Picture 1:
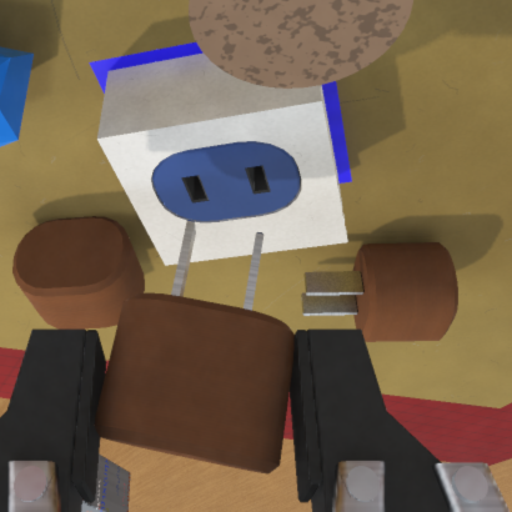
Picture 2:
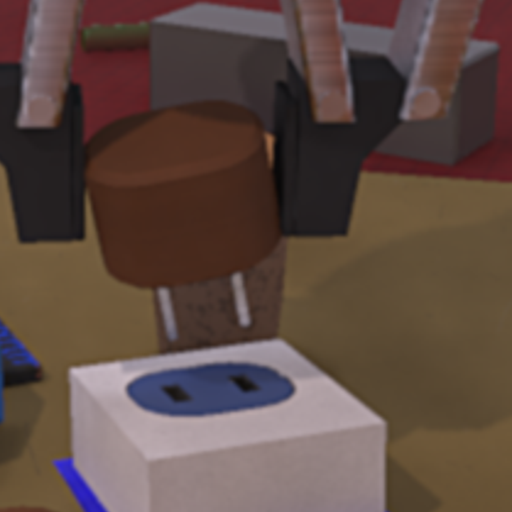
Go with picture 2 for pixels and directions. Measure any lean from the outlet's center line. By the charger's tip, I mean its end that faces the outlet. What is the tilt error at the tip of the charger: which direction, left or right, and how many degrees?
Right, 8°
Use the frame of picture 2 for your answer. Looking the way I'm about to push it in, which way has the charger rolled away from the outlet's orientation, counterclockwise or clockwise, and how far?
Clockwise, 15°.
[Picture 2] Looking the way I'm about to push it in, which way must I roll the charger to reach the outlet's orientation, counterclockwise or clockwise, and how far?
Counterclockwise, 15°.
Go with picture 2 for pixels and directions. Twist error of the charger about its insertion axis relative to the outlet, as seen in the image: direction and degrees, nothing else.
clockwise 15°
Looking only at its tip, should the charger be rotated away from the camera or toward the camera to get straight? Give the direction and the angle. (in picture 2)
Toward the camera, 17°
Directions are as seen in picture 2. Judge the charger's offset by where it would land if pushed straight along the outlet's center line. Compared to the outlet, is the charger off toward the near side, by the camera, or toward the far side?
Toward the far side, 1 mm.
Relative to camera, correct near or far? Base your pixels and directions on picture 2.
Near
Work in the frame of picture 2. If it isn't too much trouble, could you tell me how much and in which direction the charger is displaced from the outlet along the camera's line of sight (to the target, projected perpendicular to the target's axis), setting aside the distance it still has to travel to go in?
1 mm away from the camera
